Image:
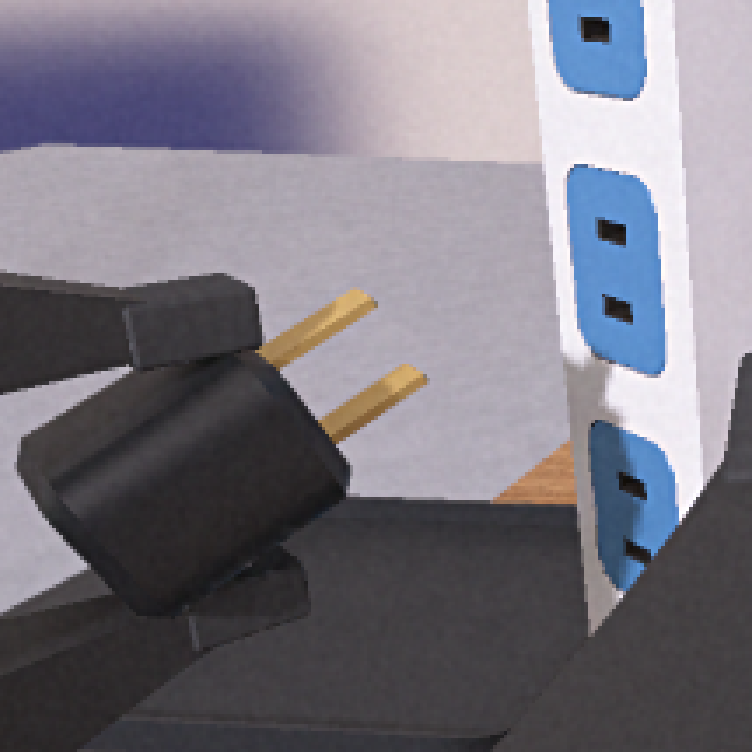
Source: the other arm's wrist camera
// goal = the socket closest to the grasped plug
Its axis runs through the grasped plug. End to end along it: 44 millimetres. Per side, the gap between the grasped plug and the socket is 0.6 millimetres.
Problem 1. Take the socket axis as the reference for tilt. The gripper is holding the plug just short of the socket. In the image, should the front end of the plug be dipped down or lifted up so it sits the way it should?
down
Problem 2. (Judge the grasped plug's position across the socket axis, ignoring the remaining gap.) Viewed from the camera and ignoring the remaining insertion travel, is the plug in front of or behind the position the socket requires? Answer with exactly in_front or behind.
in_front
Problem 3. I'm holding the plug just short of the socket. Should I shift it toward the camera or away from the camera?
I should shift it away from the camera.
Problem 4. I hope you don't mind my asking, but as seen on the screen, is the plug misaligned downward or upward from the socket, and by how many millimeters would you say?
Downward, 3 mm
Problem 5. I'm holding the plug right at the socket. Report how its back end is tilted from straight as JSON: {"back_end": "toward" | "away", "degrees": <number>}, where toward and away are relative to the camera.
{"back_end": "away", "degrees": 12}
